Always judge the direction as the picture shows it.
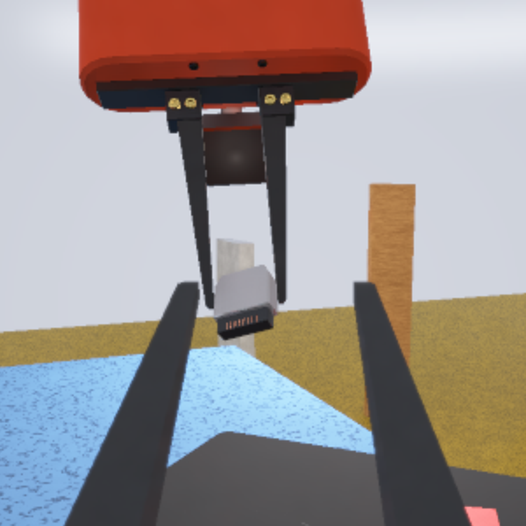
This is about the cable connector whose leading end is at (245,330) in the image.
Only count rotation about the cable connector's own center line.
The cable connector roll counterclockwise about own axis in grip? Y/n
Yes
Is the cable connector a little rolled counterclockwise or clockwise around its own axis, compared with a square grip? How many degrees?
24° counterclockwise
